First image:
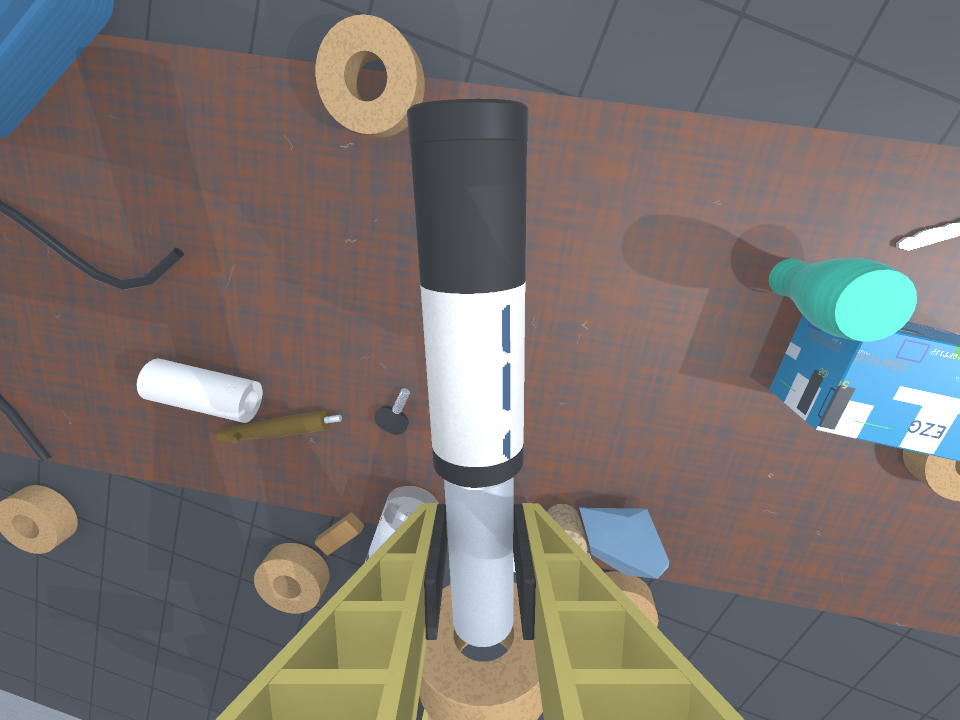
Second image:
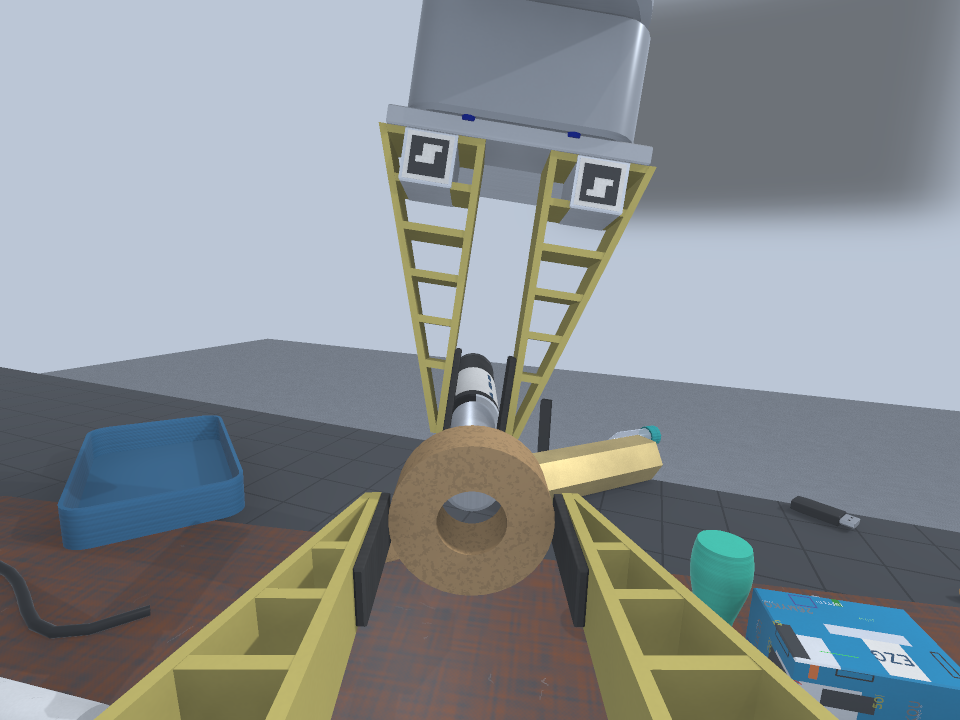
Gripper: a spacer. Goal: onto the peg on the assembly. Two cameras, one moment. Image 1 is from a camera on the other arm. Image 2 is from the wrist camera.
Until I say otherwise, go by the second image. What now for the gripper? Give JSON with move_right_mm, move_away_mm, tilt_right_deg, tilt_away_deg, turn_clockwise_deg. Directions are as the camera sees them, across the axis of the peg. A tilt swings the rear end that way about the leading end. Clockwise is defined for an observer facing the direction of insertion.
{"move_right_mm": 0.0, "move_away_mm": -0.2, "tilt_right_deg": 0, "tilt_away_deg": 0, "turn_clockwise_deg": 0}
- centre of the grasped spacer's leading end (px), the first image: [483, 632]
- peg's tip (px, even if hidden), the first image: [483, 623]
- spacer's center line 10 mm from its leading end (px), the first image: [484, 656]
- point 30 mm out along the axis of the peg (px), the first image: [485, 694]
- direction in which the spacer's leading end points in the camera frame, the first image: [-0.02, -0.93, -0.37]
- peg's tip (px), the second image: [472, 487]
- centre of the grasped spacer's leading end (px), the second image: [472, 495]
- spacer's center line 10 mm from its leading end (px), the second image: [471, 514]
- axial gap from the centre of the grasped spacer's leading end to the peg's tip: 0.004 m
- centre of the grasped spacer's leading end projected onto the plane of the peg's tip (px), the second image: [472, 488]
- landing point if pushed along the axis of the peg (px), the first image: [483, 623]

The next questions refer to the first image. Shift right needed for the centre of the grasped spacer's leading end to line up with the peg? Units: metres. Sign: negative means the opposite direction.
0.000
